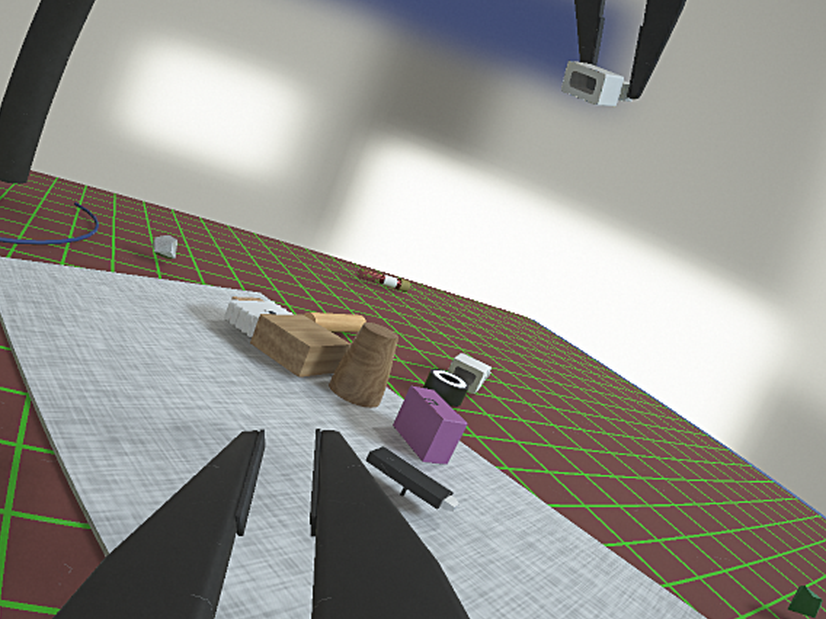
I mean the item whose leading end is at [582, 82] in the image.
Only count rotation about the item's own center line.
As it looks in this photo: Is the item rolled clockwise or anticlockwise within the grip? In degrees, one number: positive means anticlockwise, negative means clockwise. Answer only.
-5

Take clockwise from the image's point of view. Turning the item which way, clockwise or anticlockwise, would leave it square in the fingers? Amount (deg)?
anticlockwise, 5°
